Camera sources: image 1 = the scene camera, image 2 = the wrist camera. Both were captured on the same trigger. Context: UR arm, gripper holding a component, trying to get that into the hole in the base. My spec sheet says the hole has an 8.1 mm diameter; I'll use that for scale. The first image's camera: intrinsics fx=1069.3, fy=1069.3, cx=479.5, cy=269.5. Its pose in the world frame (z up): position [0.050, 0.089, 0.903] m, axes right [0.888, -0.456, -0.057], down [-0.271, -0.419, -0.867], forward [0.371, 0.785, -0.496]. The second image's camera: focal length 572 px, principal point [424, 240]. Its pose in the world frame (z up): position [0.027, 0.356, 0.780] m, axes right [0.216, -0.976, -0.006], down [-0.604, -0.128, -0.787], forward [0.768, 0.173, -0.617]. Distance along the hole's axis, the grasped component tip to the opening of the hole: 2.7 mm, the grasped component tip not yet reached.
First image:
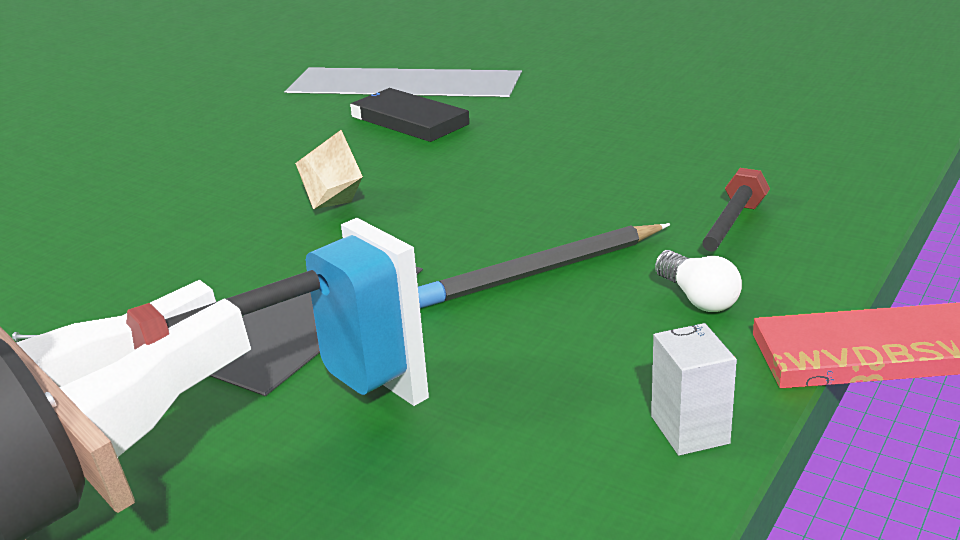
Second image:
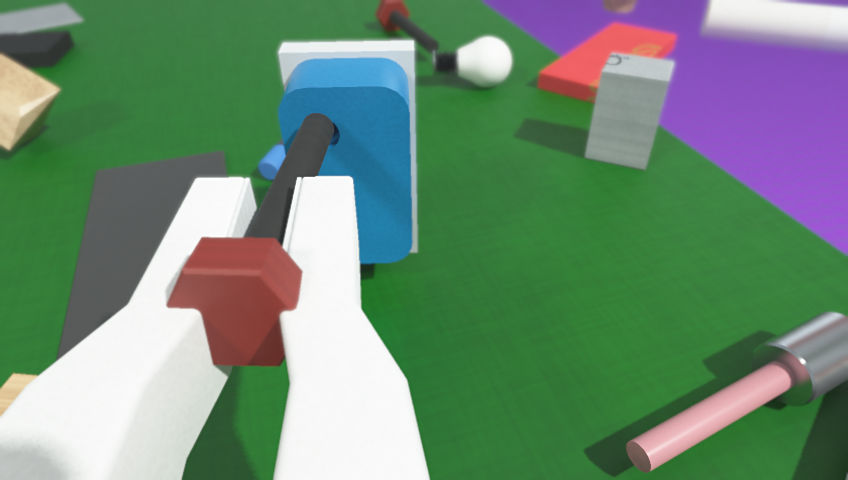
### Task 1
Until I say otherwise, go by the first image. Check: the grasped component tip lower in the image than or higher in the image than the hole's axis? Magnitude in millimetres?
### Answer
higher, 2.7 mm
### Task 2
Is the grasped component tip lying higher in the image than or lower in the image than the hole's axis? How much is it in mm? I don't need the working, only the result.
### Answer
higher, 2.7 mm
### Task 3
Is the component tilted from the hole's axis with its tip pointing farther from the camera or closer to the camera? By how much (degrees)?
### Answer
closer, 1.1°
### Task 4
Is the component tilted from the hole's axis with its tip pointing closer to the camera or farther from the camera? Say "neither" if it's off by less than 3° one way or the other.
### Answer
neither
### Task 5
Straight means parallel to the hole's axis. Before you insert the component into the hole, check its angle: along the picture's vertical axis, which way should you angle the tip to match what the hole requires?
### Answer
Up
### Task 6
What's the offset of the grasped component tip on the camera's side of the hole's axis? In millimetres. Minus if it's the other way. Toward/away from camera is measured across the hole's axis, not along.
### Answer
1.4
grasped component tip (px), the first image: [314, 279]
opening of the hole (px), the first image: [322, 284]
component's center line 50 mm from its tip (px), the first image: [178, 326]
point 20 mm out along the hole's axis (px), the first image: [273, 306]
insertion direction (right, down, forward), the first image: [0.75, -0.37, 0.56]
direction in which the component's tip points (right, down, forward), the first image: [0.79, -0.29, 0.54]
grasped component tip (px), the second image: [318, 127]
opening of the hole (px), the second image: [322, 134]
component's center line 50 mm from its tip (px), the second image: [260, 260]
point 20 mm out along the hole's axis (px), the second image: [312, 180]
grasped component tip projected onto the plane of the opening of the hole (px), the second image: [319, 122]
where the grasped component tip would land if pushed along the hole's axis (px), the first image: [321, 276]
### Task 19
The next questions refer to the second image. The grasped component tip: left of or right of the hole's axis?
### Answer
left
